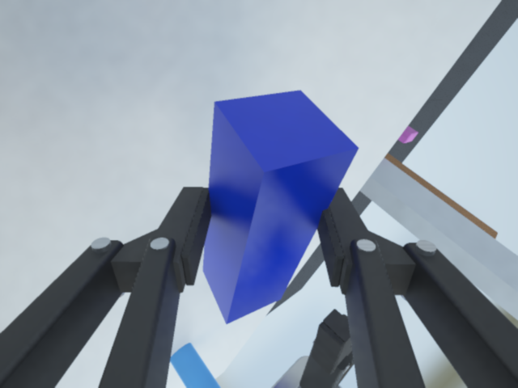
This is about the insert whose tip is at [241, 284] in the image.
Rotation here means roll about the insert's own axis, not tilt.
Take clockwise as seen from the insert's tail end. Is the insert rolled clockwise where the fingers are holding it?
No

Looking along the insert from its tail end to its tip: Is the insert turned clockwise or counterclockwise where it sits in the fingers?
Counterclockwise

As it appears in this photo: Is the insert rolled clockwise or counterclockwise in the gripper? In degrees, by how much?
28.7 degrees counterclockwise

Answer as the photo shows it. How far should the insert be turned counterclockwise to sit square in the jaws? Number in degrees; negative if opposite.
-28.7
